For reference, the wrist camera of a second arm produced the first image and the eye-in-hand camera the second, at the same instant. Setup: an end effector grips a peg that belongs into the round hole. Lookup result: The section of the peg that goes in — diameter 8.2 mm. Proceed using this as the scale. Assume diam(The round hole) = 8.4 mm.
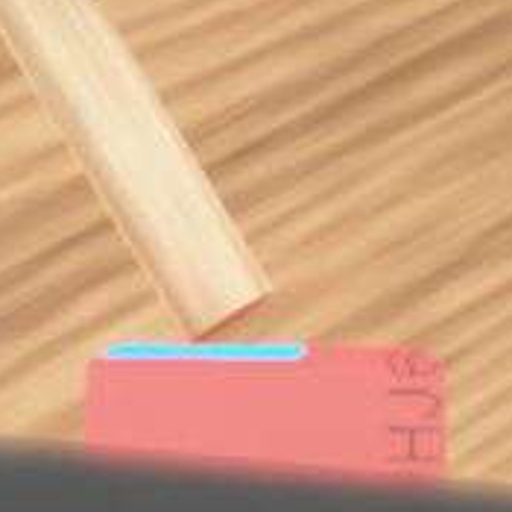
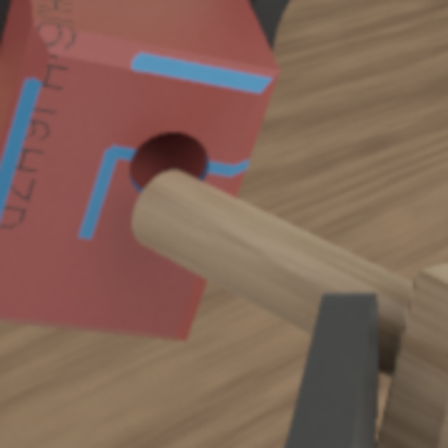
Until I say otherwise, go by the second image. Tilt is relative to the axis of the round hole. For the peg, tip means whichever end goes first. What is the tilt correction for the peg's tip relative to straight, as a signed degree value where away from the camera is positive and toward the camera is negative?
+5°

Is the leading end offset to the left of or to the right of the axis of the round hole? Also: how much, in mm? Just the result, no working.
left, 1.5 mm

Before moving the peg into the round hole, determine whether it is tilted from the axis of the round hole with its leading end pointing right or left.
left

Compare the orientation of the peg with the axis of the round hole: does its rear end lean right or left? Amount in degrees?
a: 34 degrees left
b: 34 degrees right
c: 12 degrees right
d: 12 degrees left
b

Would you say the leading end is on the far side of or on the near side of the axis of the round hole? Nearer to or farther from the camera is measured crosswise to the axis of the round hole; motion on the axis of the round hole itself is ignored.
far side
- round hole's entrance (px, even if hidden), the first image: (220,382)
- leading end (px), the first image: (232,319)
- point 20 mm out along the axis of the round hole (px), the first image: (222,141)
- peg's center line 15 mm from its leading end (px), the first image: (134,156)
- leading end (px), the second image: (163,208)
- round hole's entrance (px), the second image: (169,167)
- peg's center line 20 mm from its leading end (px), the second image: (306,281)
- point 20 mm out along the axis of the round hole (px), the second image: (196,273)
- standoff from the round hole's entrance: 5.8 mm
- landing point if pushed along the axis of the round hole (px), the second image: (157,180)
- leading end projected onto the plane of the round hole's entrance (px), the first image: (231,388)

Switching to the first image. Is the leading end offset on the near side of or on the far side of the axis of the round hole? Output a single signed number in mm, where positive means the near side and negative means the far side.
-1.7

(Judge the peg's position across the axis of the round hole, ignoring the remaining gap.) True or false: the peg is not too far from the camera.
False

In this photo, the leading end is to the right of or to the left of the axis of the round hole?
right

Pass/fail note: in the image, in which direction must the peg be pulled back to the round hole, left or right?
Left
